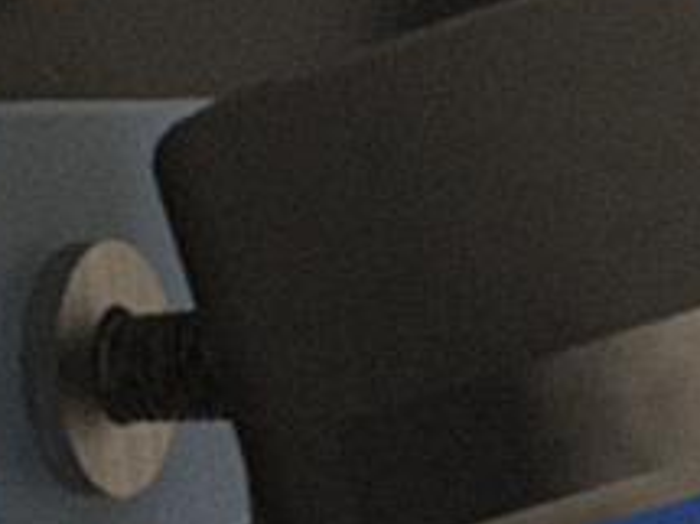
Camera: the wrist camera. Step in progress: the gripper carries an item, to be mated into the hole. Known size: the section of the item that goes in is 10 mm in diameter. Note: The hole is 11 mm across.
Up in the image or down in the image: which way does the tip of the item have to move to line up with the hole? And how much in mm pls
up, 0.4 mm
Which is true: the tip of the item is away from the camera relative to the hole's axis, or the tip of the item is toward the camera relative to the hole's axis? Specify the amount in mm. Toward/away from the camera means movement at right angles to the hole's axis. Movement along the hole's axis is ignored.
away, 0.2 mm
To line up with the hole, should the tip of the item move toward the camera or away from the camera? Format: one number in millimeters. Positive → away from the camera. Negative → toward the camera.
-0.2
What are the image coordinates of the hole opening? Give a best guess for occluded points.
(120, 364)
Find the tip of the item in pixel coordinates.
(123, 368)
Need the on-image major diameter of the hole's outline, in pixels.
123 px
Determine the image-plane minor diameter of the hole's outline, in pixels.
57 px
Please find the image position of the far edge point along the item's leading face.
(147, 367)
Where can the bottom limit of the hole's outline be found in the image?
(124, 427)
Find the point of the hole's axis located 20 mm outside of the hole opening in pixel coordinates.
(319, 353)
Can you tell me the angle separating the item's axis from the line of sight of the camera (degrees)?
61°
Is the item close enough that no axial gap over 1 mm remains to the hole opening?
yes
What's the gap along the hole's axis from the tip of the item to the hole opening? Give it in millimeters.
0.2 mm
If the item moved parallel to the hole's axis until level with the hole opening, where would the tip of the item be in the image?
(122, 369)
